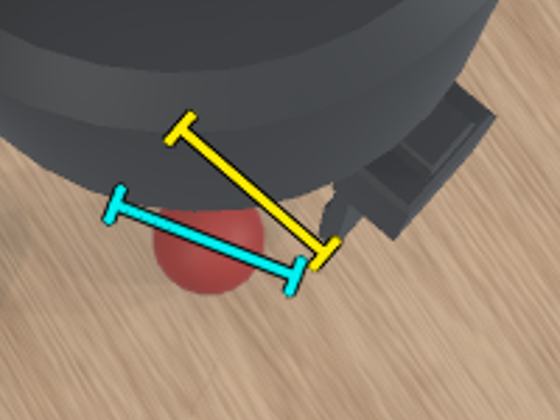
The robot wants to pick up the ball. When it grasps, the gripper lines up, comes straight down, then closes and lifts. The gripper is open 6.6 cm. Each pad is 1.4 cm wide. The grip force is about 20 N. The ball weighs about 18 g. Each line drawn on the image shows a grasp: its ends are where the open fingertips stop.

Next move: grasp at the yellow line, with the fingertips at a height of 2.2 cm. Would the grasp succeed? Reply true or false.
false
